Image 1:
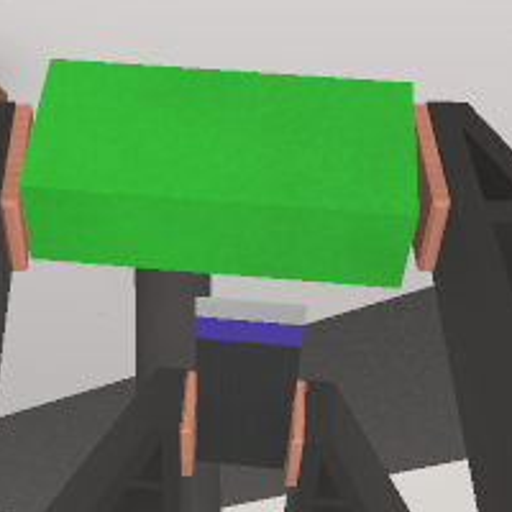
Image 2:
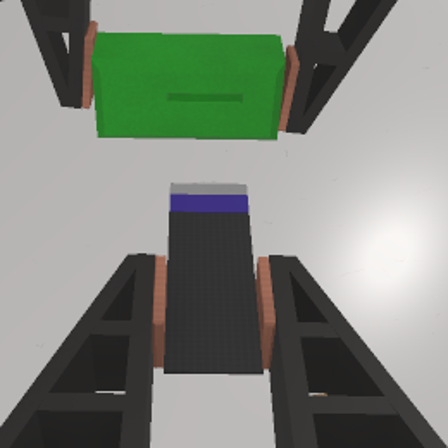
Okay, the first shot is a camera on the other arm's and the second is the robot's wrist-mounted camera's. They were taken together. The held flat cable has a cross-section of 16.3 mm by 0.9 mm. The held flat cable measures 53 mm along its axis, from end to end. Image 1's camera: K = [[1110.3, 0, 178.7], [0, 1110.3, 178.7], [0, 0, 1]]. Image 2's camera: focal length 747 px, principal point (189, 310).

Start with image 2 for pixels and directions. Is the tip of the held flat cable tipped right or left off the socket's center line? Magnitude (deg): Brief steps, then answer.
Tip at (208, 185)
50 mm back along its center line: (213, 359)
If it were straight, that would be at (213, 359)
The difference has a component of 0.0 px left
At about 6.01 px/mm, that's 0.0 / 6.01 = 0.0 mm
Its back end leans asin(0.0 / 50) = 0° that way
Answer: 0 degrees
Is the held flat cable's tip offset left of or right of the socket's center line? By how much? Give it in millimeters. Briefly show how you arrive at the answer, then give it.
Tip at (208, 185), socket at (204, 98)
Gap along the axis ≈ 25.7 mm
Pushed straight in, it lands at (206, 122)
Its miss has a component of 1.6 px right
Scale that way ≈ 4.24 px/mm
Offset = 1.6 / 4.24 = 0.4 mm
Answer: right, 0.4 mm
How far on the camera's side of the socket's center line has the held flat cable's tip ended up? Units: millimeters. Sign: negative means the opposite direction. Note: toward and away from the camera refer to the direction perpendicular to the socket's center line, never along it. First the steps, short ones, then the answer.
Image 2: tip at (208, 185), socket at (204, 98)
Image 1: tip at (250, 303), socket at (249, 231)
Let g be the gap along the axis, d the offset away from image 2's camera, and s the offset to the right in image 2
s ≈ 0.4 mm
In image 2 it looks 17.9 mm out along the axis: 0.48 g + 0.88 d = 17.9
In image 1 it looks 10.5 mm out along the axis: 0.61 g - 0.79 d + 0.05 s = 10.5
Solving: g = 25.5 mm, d = 6.4 mm
Answer: -6.4
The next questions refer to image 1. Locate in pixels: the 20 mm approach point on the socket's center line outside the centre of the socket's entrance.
(244, 318)
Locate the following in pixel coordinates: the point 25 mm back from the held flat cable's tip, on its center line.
(245, 388)
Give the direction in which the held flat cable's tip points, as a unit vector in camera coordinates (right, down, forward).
[-0.01, -0.64, -0.77]
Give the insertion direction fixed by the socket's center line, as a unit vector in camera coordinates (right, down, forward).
[-0.01, -0.64, -0.77]
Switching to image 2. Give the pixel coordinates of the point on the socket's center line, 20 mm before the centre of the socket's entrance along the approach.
(205, 145)
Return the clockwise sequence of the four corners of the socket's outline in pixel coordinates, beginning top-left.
(167, 94), (242, 95), (241, 102), (167, 101)
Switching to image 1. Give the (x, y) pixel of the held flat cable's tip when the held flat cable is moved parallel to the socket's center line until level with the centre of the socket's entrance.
(258, 192)
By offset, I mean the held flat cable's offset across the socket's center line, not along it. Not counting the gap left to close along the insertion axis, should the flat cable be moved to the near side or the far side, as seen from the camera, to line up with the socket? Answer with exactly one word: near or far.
near
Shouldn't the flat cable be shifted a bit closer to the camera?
Yes
